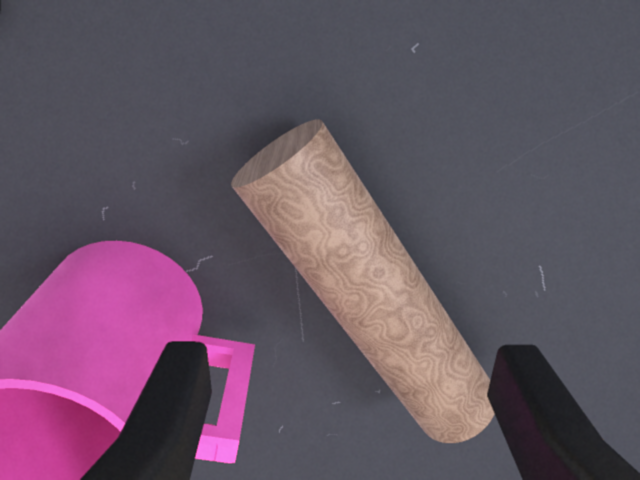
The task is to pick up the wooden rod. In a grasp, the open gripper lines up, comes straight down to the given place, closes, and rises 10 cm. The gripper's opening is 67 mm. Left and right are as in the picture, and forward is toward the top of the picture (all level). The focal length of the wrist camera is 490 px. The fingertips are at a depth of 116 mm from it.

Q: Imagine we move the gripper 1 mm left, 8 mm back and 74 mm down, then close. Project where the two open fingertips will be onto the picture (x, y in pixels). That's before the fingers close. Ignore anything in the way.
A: (246, 248) and (424, 250)

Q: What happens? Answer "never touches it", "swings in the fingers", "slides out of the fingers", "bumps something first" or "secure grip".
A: slides out of the fingers

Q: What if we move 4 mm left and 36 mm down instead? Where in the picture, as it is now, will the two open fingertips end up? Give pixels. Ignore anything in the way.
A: (219, 287) and (441, 290)
